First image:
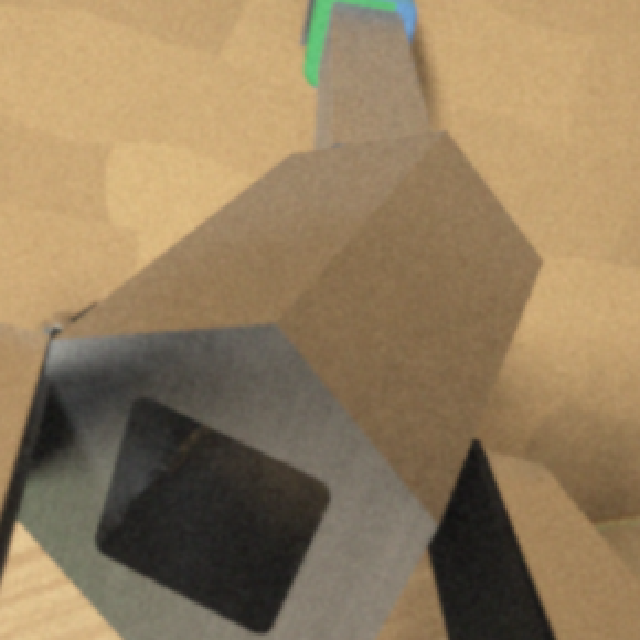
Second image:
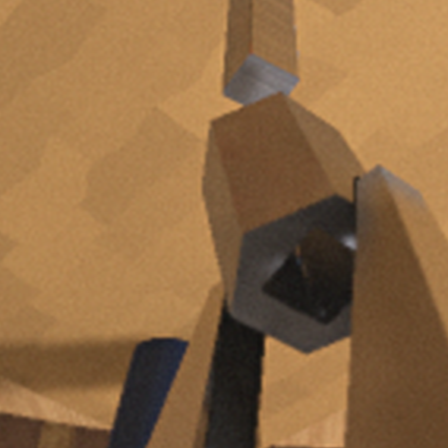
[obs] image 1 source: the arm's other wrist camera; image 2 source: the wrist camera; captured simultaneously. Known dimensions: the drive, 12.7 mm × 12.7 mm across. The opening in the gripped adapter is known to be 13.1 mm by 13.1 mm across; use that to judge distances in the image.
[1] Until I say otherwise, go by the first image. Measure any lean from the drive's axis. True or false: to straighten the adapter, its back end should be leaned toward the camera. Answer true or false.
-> false
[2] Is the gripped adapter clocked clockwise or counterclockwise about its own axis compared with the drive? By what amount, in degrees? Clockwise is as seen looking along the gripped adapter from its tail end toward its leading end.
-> 7° clockwise
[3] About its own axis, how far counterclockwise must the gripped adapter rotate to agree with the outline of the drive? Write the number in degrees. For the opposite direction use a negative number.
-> 7
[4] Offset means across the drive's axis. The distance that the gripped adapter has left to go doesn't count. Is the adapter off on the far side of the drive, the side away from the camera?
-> No
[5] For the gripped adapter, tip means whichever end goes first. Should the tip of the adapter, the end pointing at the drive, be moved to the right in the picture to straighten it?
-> No
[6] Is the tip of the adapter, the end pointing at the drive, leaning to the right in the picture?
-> Yes
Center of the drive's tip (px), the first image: (373, 206)
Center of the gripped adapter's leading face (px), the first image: (385, 274)
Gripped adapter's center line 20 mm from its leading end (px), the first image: (324, 357)
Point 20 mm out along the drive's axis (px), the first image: (379, 277)
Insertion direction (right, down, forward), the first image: [0.12, -0.57, 0.81]
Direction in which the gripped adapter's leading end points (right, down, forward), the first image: [0.40, -0.49, 0.77]
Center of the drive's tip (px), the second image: (260, 86)
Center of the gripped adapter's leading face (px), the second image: (269, 159)
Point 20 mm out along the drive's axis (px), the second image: (260, 141)
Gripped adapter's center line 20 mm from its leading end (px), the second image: (288, 204)
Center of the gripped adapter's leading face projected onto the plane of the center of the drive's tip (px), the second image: (268, 90)
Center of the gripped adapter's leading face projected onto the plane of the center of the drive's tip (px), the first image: (376, 188)
